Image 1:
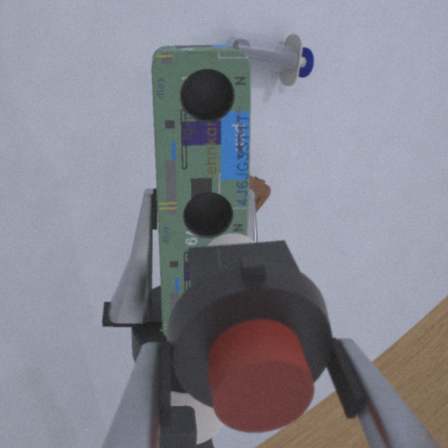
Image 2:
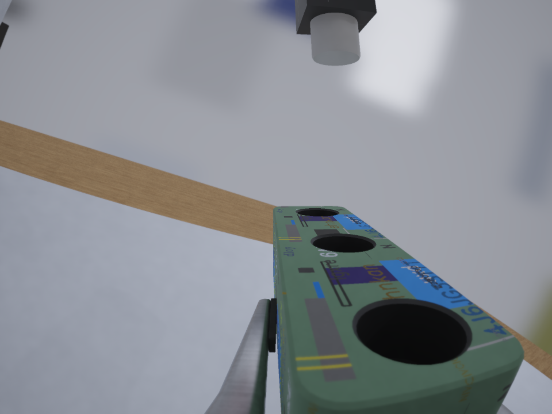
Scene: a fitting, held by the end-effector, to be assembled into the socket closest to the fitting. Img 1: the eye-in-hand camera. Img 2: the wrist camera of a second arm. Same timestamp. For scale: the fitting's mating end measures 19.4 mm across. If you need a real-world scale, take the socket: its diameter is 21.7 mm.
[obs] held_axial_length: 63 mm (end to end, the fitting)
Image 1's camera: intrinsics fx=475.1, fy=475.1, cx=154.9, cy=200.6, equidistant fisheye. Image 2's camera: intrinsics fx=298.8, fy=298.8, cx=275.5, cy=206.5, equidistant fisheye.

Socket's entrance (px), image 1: (208, 215)
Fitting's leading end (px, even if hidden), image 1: (231, 259)
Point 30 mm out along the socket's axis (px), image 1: (215, 245)
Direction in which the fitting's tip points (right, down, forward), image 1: [0.03, -0.36, 0.93]
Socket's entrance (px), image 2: (343, 242)
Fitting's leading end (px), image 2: (336, 58)
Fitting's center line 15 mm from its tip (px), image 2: (334, 25)
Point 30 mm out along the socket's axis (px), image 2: (346, 156)
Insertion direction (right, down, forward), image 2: [0.00, 0.98, 0.17]
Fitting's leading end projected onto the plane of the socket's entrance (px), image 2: (334, 231)
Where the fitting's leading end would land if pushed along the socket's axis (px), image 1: (209, 184)

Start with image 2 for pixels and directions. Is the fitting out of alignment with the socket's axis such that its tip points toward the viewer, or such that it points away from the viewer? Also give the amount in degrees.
1° toward

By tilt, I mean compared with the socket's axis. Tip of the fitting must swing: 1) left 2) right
1

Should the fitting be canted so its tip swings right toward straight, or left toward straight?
Left

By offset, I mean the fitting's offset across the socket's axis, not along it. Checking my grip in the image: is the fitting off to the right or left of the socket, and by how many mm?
Left, 3.4 mm

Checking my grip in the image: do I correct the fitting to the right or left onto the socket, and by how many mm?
Right, 3.4 mm

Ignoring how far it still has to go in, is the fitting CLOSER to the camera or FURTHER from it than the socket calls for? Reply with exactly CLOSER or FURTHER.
FURTHER

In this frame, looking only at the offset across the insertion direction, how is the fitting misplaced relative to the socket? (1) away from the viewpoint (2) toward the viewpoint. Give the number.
1
